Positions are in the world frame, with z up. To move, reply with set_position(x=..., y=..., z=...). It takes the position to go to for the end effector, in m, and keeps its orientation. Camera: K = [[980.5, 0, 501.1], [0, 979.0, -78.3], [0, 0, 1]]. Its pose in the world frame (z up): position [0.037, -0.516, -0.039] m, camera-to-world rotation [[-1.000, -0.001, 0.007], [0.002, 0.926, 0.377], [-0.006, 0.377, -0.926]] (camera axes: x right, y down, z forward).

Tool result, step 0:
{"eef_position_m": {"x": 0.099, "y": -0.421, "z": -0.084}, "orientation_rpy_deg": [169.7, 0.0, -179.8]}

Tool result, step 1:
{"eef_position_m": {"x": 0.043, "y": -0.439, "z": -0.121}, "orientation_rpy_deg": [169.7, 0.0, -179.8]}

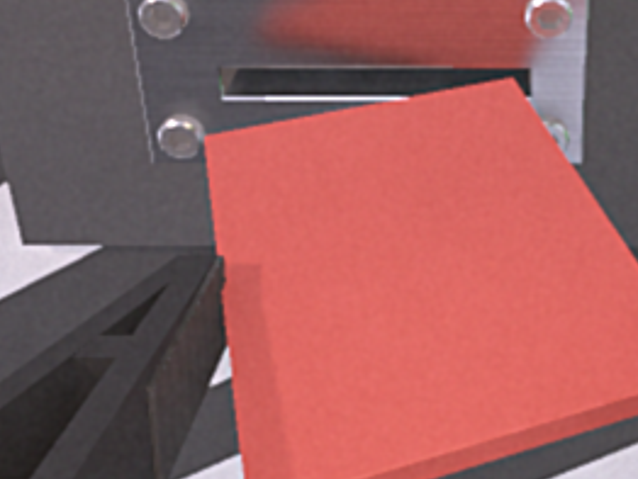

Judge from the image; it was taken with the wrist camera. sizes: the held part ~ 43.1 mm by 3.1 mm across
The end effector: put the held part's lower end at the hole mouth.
set_position(x=0.043, y=-0.439, z=-0.128)
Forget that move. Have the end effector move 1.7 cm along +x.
set_position(x=0.060, y=-0.439, z=-0.121)
